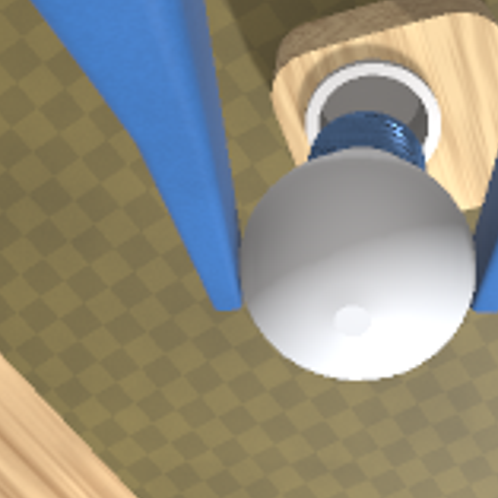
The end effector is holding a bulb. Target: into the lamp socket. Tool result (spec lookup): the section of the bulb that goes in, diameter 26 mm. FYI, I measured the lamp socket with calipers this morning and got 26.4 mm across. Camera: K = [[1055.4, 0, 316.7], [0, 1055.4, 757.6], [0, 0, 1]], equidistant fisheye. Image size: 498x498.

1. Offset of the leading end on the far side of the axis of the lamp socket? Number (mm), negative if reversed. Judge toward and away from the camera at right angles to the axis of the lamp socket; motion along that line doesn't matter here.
-1.0

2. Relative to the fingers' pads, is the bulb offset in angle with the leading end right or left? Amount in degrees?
right, 4°

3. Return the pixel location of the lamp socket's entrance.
(373, 125)

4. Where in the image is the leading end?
(367, 162)

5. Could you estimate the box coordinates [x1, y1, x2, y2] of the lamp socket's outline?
[318, 75, 428, 173]

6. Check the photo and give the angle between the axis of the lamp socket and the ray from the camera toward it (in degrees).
19°

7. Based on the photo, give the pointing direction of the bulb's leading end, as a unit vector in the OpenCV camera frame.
[0.07, -0.80, 0.60]

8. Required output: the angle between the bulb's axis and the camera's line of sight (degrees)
21°

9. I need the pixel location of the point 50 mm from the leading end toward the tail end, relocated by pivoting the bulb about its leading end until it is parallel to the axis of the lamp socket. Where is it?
(376, 258)

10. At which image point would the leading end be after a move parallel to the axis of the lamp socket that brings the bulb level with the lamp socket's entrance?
(362, 122)

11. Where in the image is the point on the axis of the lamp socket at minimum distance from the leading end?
(379, 164)
